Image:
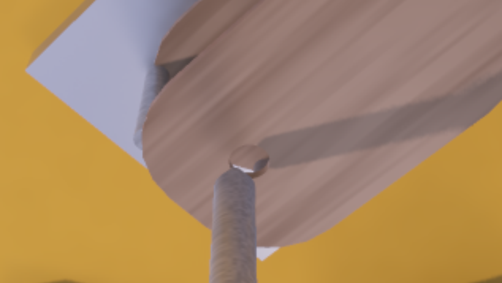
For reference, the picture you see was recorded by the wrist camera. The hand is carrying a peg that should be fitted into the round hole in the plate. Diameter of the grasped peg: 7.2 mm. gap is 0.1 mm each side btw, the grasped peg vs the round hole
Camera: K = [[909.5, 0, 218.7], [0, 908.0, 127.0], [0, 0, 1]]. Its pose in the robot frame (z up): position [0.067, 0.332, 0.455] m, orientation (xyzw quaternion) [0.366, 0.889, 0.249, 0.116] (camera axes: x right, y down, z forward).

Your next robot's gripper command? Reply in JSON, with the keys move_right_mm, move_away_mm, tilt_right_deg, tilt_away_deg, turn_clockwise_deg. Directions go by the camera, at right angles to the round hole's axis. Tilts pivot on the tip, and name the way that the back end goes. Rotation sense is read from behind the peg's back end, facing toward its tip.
{"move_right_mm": 2.6, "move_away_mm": 0.1, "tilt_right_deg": 0, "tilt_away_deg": 0, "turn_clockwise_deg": 0}
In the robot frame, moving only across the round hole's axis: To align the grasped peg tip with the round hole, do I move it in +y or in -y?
+y
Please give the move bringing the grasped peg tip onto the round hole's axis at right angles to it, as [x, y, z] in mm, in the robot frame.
[-1.8, 1.9, 0.0]
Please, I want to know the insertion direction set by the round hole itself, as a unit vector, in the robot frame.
[0.00, 0.00, -1.00]
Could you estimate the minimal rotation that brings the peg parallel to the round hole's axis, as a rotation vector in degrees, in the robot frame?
[0, 0, 0]
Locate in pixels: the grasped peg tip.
(235, 173)
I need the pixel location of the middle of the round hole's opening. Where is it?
(249, 161)
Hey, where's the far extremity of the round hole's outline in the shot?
(249, 178)
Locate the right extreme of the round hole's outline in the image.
(269, 162)
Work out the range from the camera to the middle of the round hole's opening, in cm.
16.5 cm
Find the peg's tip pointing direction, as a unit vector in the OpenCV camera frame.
[0.03, -0.53, 0.85]
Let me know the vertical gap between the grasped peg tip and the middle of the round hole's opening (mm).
3.9 mm
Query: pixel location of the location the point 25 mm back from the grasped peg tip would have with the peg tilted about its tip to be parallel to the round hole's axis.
(233, 265)
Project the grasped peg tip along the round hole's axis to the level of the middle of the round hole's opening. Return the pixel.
(235, 161)
